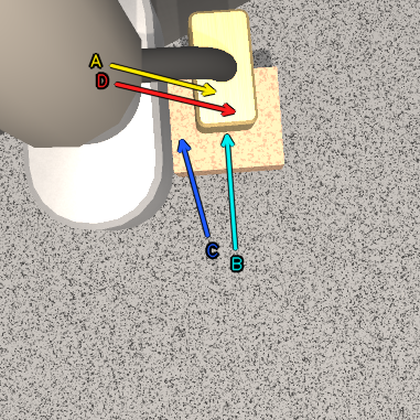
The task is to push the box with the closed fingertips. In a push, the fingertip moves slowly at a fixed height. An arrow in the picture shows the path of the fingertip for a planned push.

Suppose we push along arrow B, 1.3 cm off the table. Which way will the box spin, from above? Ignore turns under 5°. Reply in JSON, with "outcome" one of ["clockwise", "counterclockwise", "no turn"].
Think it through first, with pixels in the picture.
The push goes from (235, 248) to (227, 136).
In the picture, it goes mostly up.
The center of mass is at (226, 123).
The push's line passes through the center of mass.
Pushing up, through the center of mass, slides it with almost no turn.
Answer: {"outcome": "no turn"}
